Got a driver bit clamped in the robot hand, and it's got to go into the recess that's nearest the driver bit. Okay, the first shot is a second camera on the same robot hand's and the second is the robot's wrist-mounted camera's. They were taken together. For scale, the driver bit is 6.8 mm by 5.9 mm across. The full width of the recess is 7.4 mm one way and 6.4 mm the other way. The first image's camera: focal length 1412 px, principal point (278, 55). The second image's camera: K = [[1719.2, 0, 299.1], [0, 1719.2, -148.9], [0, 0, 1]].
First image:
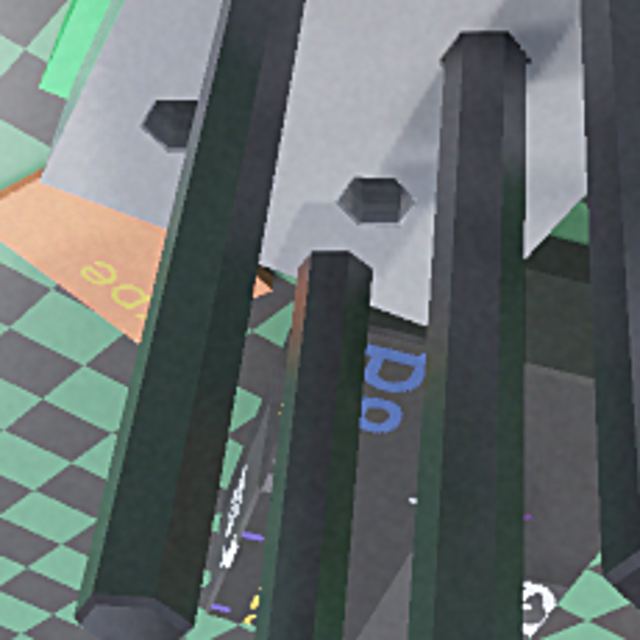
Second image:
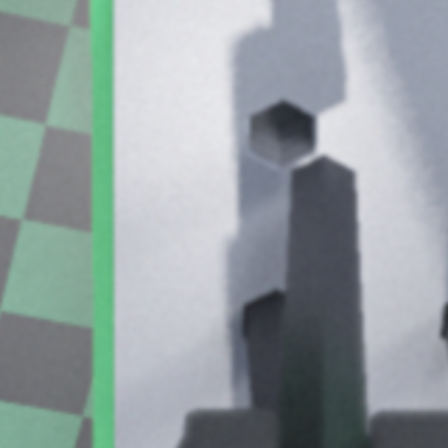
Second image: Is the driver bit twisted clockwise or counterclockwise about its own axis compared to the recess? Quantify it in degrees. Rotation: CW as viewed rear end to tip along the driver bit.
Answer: 2° counterclockwise

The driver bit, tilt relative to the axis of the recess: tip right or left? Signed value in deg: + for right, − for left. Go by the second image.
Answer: 3

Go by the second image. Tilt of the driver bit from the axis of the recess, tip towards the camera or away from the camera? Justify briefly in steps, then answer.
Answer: Tip at (323, 186)
30 mm back along its center line: (323, 355)
If it were straight, that would be at (351, 404)
The difference has a component of 48.8 px towards the camera
At about 11.24 px/mm, that's 48.8 / 11.24 = 4.3 mm
Its rear end leans asin(4.3 / 30) = 8° that way, so its tip points away from the camera
Answer: away
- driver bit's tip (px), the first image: (335, 264)
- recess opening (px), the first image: (376, 202)
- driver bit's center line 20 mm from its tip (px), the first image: (314, 481)
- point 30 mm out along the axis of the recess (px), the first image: (347, 488)
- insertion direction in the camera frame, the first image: [0.13, -0.68, 0.72]
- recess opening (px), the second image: (282, 135)
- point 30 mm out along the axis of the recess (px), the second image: (300, 329)
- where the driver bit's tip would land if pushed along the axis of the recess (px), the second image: (317, 136)
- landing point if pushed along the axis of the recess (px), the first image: (345, 189)
